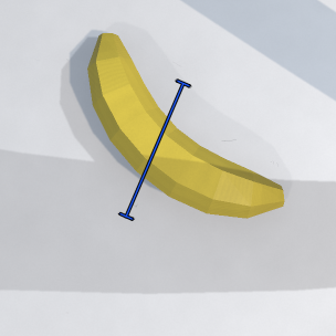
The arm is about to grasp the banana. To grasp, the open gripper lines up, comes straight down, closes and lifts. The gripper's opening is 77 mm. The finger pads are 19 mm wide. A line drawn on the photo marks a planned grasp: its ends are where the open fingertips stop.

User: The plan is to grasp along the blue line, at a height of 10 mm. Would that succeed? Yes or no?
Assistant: Yes
